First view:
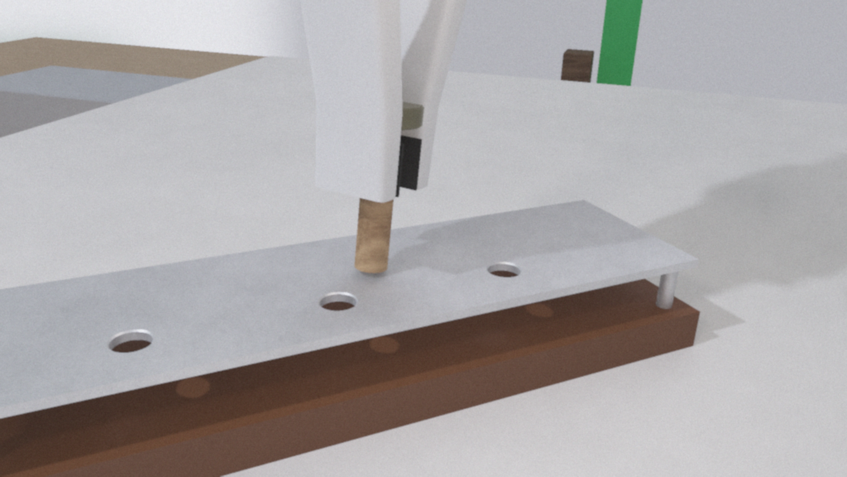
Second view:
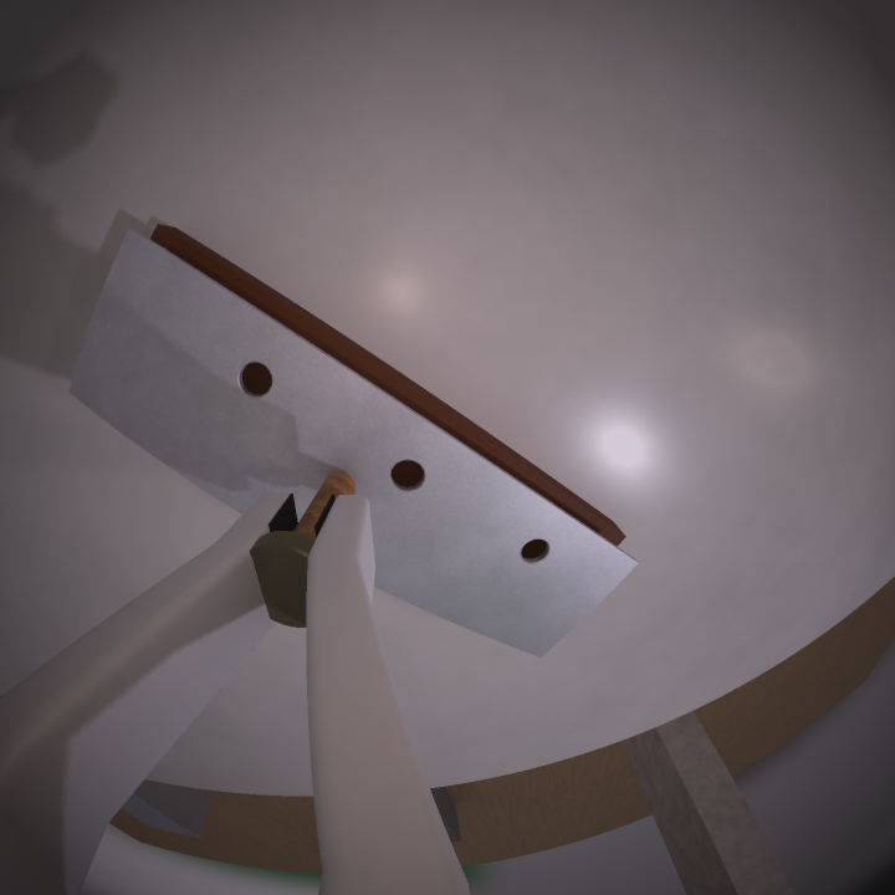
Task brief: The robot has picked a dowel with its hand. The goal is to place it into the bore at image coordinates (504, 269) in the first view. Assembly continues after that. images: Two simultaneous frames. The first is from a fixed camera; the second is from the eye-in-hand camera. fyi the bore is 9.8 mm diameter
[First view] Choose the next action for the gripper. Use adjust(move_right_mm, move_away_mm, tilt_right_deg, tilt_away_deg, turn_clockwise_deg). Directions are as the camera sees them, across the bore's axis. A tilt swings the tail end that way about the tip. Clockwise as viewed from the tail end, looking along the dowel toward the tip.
adjust(39.0, 5.5, -4, -5, 0)
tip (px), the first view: (370, 266)
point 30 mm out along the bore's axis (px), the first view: (512, 172)
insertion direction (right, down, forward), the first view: [-0.03, 0.92, 0.39]
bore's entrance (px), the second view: (254, 380)
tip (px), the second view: (339, 487)
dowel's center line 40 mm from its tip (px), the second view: (297, 568)
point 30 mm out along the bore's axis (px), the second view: (210, 410)
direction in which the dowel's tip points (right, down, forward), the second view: [0.00, -0.34, 0.94]
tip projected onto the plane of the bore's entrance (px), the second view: (340, 484)
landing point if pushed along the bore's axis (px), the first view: (370, 271)
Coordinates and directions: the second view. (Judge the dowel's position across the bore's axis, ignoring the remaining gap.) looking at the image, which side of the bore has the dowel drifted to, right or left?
right
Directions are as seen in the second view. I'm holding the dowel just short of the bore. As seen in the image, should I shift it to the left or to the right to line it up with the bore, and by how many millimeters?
To the left, 21.8 mm
